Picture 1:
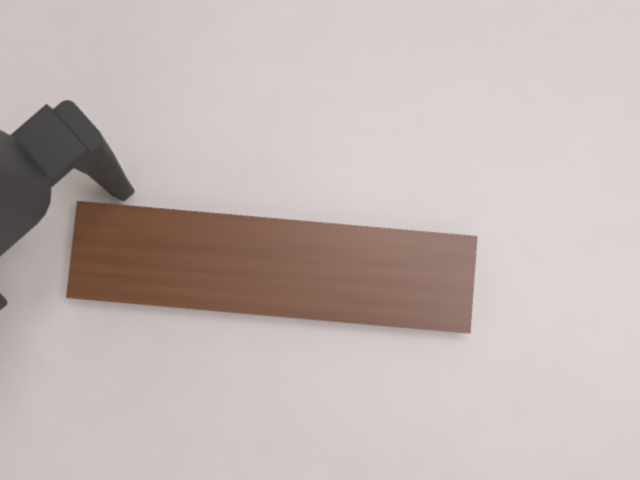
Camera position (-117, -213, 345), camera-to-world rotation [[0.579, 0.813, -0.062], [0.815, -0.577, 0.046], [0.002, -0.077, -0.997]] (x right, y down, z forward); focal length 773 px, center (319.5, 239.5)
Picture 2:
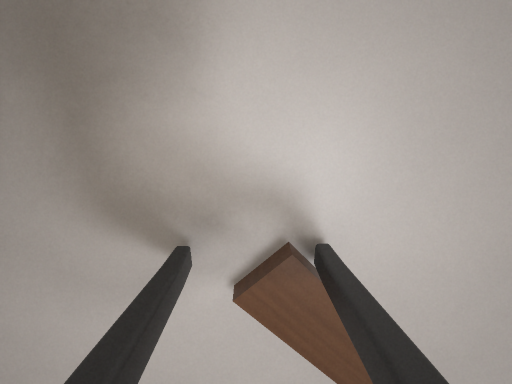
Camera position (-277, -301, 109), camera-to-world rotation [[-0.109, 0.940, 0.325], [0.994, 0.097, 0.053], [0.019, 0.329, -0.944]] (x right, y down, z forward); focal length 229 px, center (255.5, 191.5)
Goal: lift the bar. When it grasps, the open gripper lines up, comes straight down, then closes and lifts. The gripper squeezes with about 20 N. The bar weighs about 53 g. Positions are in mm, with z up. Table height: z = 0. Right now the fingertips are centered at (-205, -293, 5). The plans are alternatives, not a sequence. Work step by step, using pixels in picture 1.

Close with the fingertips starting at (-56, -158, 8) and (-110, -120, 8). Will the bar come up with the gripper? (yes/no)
Open fingertips: (503, 340) and (501, 189)
Their height above the table: 8 mm
Way in: clear.
Between the pads: nothing. They close 5 mm to the side of it.
Answer: no

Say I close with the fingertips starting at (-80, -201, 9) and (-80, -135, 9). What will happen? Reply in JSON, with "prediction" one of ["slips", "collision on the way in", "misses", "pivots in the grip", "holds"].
Open fingertips: (392, 353) and (514, 264)
Their height above the table: 9 mm
Way in: clear.
The fingers overlap it by 3 mm from their tips.
They meet a corner or a slope.
That's too steep for friction to hold.
Answer: {"prediction": "slips"}

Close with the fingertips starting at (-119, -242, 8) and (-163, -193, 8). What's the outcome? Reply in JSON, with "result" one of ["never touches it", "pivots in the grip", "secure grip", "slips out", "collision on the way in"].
Open fingertips: (262, 334) and (294, 186)
Their height above the table: 8 mm
Way in: clear.
The fingers overlap it by 4 mm from their tips.
Width at the pads: 43 mm
Once gripped, the pads press on it about 5° from head-on.
Weight: about 53 g
Center of mass: (273, 267), 2 mm horizontally from the middle of where it's gripped
The pads can hold that.
Answer: {"result": "secure grip"}

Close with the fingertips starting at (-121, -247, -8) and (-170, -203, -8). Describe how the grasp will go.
Open fingertips: (252, 335) and (270, 192)
Their height above the table: -8 mm
Way in: a finger hits the table at (260, 171).
Answer: A finger hits the table on the way in.

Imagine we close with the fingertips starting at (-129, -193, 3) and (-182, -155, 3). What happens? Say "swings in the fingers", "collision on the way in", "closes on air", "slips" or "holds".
Open fingertips: (339, 251) and (340, 105)
Their height above the table: 3 mm
Way in: a finger hits the bar at (356, 253).
Answer: collision on the way in
